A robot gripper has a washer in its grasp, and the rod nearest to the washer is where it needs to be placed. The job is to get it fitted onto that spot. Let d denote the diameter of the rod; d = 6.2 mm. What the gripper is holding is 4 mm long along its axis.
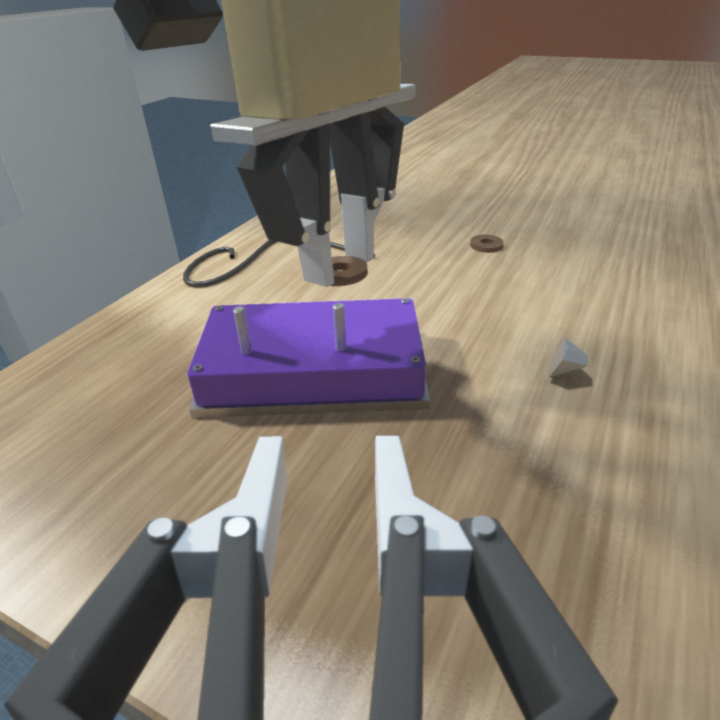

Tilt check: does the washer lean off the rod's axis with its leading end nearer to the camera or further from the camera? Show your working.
Leading end at x=340, y=274
10 mm back along its center line: x=339, y=256
If it were straight, that would be at x=339, y=256
The difference has a component of 0.4 px further from the camera
At about 0.88 px/mm, that's 0.4 / 0.88 = 0.5 mm
Its back end leans asin(0.5 / 10) = 3° that way, so its leading end points nearer to the camera
Answer: Nearer
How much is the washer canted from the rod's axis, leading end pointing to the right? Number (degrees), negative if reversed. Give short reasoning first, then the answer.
Leading end at x=340, y=274
10 mm back along its center line: x=339, y=256
If it were straight, that would be at x=339, y=256
The difference has a component of 0.5 px to the left
At about 2.0 px/mm, that's 0.5 / 2.0 = 0.2 mm
Its back end leans asin(0.2 / 10) = 1° that way, so its leading end points to the right
Answer: 1
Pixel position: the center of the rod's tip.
x=338, y=305
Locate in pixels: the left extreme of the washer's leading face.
x=313, y=276
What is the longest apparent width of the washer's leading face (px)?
54 px
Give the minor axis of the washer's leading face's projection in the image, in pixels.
23 px
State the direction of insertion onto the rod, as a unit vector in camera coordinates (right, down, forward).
[0.03, 0.81, 0.59]
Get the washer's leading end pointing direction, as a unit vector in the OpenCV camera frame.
[0.06, 0.83, 0.55]
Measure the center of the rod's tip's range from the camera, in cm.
28.9 cm
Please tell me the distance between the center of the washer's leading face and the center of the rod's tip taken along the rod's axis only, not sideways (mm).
16.8 mm
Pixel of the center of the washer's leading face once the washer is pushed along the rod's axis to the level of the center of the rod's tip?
x=342, y=303
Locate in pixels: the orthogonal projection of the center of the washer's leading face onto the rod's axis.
x=337, y=276
